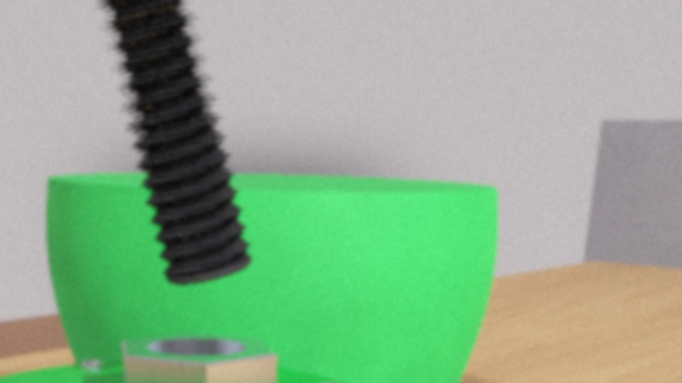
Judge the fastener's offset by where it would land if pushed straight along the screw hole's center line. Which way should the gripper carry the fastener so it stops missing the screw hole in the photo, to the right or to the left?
It should carry it to the left.
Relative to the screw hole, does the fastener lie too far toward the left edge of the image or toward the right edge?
It lies too far toward the right edge.
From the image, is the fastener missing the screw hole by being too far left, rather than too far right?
No
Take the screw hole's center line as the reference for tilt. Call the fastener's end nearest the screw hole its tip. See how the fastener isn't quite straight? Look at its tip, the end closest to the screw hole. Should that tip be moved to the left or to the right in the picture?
Left
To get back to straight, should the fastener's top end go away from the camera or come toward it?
Away
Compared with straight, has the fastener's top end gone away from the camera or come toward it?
Toward
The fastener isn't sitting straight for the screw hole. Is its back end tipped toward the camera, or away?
Toward
